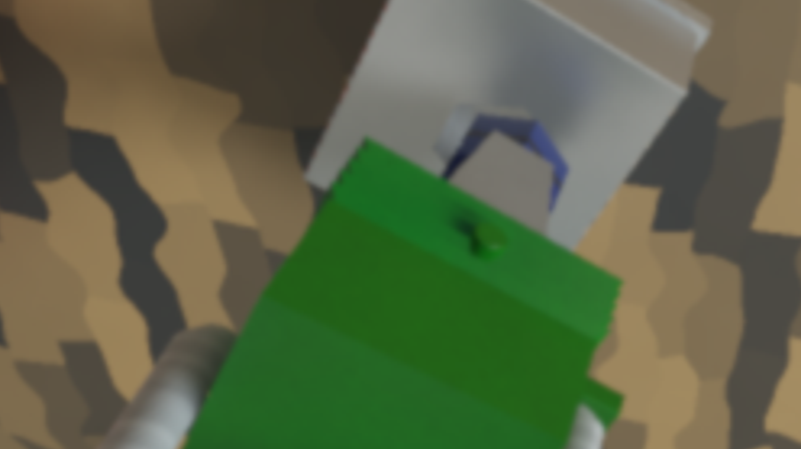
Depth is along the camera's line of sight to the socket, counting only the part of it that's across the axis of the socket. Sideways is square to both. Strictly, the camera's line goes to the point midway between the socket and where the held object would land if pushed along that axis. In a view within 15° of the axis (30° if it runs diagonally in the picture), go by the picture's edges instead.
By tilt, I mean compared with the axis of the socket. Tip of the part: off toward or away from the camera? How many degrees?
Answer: Away, 2°

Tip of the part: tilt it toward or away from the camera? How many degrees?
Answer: Toward, 2°

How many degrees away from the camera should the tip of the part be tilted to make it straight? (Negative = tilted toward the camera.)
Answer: -2°

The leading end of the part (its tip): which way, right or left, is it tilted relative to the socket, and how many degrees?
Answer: Right, 2°

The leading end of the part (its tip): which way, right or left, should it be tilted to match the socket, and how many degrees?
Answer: Left, 2°

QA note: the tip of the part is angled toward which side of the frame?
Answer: Right

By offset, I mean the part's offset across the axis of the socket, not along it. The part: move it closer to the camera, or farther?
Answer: Farther

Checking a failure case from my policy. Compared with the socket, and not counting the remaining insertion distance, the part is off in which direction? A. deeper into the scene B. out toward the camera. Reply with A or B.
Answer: B

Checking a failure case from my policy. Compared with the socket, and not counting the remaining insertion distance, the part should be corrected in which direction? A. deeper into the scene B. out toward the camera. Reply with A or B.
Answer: A

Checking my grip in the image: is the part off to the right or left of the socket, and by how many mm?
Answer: Right, 2.2 mm
